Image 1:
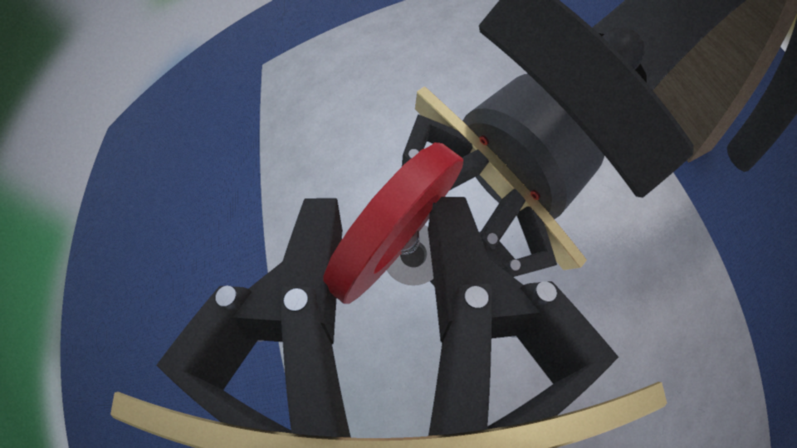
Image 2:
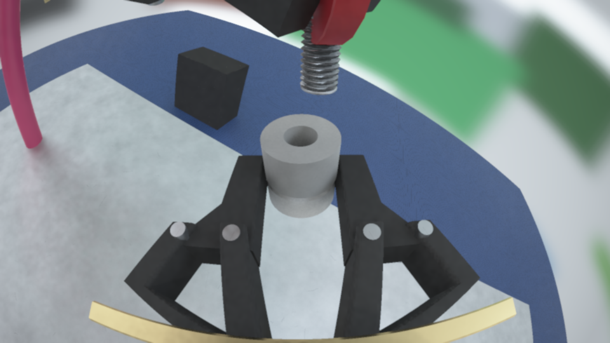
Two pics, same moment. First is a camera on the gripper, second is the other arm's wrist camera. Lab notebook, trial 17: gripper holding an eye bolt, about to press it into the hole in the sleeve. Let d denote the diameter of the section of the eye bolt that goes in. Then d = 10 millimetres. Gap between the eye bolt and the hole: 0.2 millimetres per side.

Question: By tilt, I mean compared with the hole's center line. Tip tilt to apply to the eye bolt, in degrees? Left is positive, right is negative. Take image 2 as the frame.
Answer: -2°

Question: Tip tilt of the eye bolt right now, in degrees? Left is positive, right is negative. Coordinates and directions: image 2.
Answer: +2°

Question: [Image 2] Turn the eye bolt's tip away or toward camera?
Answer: away

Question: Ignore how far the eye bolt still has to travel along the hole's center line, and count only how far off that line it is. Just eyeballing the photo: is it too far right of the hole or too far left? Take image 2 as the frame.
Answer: It's too far right.

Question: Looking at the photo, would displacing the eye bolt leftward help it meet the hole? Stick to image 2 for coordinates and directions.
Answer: Yes
